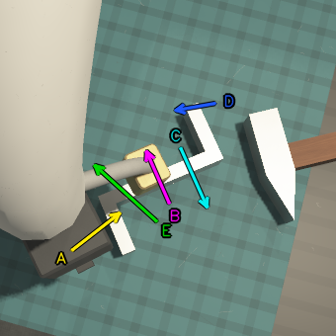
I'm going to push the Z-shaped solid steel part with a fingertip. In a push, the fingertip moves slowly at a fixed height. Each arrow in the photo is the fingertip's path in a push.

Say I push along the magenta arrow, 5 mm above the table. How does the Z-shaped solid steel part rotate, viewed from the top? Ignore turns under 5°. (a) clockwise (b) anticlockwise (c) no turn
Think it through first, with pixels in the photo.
The push goes from (169, 202) to (146, 151).
In the photo, it goes mostly up.
The center of mass is at (160, 180).
The push's line passes through the center of mass.
Pushing up, through the center of mass, slides it with almost no turn.
Answer: c
